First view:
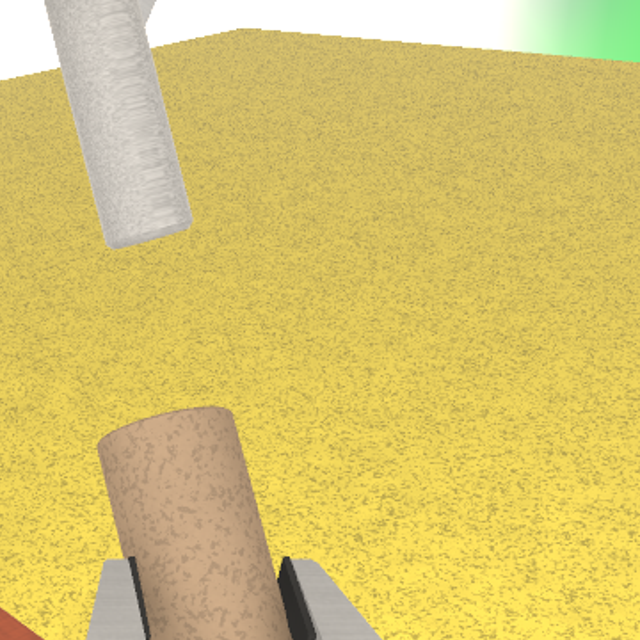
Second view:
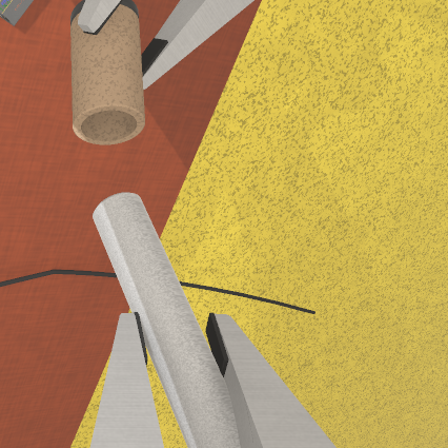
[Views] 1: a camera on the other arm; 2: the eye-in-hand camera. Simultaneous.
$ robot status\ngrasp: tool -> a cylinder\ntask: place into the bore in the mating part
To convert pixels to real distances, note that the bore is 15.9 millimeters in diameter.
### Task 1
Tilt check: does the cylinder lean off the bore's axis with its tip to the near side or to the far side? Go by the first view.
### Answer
Far side

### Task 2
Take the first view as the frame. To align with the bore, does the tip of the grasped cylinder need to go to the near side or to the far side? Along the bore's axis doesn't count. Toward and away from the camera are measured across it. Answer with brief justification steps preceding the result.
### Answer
The first view: tip at (150, 238), bore at (163, 428)
The second view: tip at (115, 206), bore at (108, 126)
Let g be the gap along the axis, d the offset away from the first view's camera, and s the offset to the right in the first view
s ≈ 5.2 mm
In the first view it looks 28.4 mm out along the axis: 0.98 g - 0.21 d = 28.4
In the second view it looks 1.0 mm across the axis (right is positive): -0.96 d - 0.28 s = 1.0
Solving: g = 28.4 mm, d = -2.6 mm
Final answer: Far side
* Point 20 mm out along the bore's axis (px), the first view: (132, 305)
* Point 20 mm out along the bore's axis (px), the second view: (111, 188)
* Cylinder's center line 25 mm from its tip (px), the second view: (150, 285)
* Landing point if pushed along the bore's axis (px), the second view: (111, 114)
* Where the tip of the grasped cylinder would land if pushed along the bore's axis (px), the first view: (197, 416)

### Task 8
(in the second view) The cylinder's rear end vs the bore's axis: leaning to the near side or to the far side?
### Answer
Near side

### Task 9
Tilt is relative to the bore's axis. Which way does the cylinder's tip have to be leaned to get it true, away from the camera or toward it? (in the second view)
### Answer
Toward
